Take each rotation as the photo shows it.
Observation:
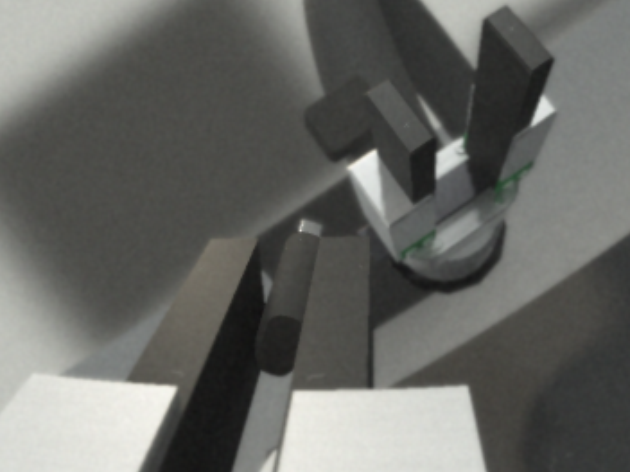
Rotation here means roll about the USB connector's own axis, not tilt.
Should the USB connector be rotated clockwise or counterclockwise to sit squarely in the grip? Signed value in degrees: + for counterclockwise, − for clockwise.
19
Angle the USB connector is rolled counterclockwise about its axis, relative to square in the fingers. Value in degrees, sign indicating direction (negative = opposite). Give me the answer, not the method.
-19
